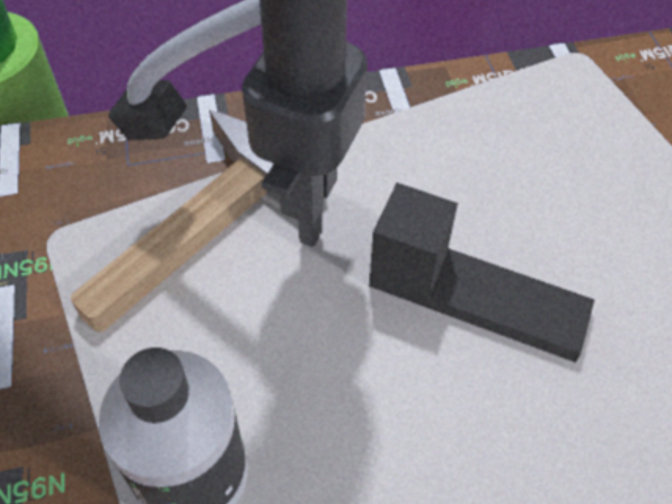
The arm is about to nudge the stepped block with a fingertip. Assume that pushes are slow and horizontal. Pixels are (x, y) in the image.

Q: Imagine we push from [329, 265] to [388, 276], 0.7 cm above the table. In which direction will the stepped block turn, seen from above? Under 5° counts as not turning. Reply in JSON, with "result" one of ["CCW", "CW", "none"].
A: {"result": "none"}
